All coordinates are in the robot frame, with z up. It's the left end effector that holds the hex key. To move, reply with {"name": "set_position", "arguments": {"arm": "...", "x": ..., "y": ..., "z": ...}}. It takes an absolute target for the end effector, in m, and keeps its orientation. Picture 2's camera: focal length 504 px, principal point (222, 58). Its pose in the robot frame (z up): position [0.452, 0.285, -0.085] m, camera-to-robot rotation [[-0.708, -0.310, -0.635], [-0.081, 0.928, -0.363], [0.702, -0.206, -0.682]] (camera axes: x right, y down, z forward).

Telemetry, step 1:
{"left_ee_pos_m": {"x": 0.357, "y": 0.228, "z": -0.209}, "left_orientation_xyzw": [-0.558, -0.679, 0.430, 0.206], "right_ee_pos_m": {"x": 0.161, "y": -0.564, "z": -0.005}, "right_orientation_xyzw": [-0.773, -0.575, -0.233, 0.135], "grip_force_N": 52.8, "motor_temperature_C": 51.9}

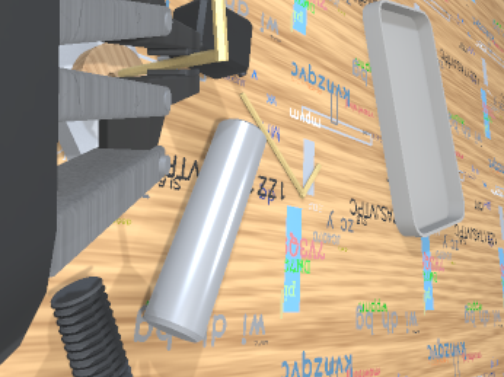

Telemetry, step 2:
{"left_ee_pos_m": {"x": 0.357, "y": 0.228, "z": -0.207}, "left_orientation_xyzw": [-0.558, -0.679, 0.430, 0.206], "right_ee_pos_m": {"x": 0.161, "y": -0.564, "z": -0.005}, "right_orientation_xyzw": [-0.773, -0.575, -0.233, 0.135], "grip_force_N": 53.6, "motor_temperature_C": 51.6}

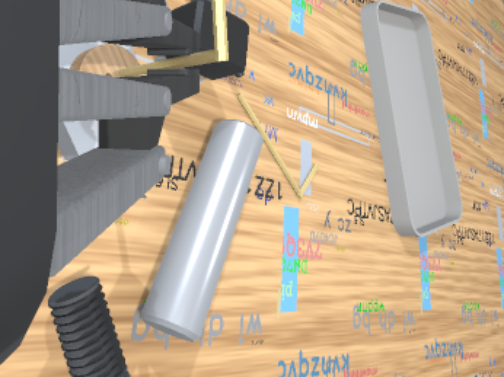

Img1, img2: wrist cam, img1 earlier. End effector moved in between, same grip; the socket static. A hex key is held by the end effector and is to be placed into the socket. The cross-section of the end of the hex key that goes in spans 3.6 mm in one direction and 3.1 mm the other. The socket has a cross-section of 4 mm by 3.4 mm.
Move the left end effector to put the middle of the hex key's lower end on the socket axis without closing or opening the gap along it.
{"name": "set_position", "arguments": {"arm": "left", "x": 0.357, "y": 0.228, "z": -0.207}}
